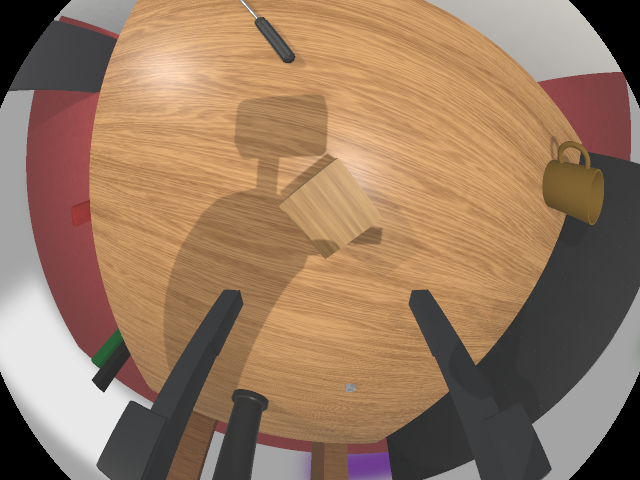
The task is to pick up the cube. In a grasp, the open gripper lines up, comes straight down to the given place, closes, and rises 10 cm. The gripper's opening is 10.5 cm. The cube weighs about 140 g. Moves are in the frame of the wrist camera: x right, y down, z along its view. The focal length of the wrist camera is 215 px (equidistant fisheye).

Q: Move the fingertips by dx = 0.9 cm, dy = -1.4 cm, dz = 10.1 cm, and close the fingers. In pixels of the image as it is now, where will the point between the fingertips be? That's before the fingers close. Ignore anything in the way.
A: [331, 260]

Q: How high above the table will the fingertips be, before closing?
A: 3.0 cm

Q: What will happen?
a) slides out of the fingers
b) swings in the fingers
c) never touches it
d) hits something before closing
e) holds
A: c

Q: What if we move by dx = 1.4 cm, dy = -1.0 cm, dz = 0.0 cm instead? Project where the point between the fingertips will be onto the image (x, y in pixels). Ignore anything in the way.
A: [350, 284]

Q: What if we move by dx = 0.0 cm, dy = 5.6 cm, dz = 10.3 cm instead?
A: [323, 322]

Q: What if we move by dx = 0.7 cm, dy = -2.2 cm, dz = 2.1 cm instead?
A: [335, 260]

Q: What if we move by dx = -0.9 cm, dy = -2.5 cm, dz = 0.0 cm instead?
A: [310, 259]

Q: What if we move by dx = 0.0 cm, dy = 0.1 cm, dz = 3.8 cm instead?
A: [324, 287]

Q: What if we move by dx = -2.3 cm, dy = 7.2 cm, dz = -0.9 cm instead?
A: [290, 401]

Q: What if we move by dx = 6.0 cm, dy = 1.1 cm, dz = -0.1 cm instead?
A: [419, 312]

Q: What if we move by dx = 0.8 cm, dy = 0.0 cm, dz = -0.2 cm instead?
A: [339, 301]
